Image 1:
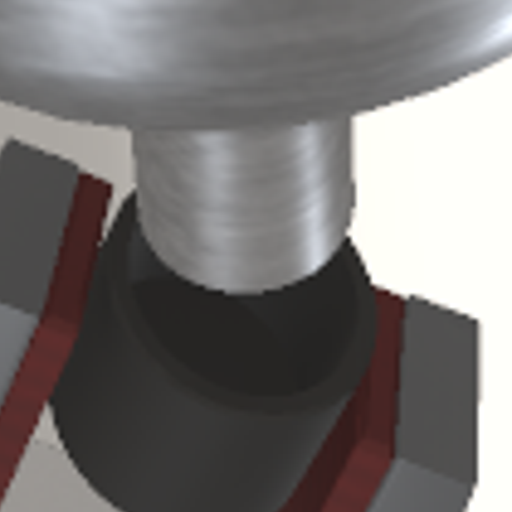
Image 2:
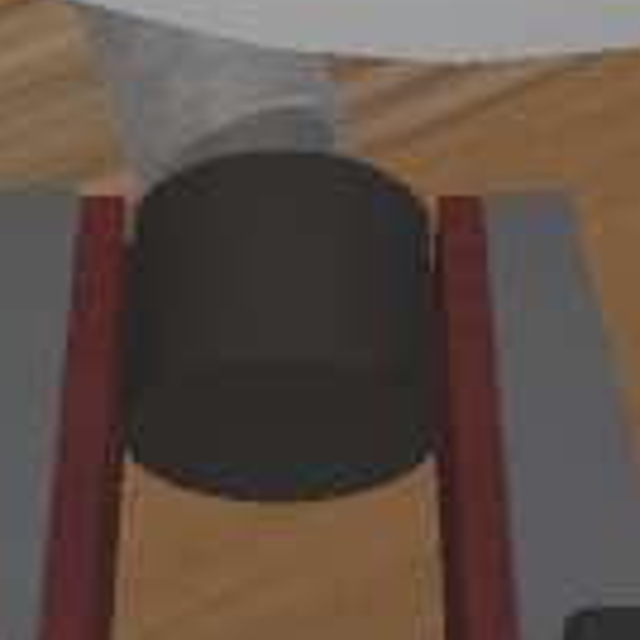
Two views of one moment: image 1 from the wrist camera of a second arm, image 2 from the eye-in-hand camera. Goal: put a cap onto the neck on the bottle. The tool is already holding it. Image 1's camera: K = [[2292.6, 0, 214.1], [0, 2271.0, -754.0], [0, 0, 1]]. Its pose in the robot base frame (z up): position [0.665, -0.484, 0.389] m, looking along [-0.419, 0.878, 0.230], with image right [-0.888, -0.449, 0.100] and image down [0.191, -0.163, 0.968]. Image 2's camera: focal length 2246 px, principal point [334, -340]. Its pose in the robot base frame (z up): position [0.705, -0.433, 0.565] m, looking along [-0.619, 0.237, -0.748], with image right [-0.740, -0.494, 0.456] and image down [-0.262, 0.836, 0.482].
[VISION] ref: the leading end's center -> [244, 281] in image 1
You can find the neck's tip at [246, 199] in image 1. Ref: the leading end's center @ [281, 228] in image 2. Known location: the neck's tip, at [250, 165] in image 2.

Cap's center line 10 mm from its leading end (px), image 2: [280, 390]
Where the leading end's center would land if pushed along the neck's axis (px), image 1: [240, 224]
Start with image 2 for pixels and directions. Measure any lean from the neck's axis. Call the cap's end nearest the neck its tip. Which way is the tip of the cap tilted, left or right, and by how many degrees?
Right, 20 degrees
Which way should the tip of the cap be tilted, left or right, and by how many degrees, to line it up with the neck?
Left, 20 degrees
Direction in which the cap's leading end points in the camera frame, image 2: [-0.01, -0.71, 0.70]
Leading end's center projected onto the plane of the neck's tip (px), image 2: [250, 151]
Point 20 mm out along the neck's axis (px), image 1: [258, 404]
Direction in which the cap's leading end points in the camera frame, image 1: [0.32, -0.82, -0.48]
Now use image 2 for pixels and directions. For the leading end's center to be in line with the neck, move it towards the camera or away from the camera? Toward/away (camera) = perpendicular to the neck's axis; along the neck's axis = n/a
Away
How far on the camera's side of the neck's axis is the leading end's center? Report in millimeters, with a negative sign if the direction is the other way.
1.8
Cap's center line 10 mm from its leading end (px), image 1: [192, 377]
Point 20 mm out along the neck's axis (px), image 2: [375, 475]
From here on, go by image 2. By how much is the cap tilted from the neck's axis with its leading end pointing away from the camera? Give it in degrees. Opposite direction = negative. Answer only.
7
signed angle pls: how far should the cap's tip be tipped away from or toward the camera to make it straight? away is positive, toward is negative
-7°
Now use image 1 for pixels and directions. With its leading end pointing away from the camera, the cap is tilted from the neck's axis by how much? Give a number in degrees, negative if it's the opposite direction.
-2
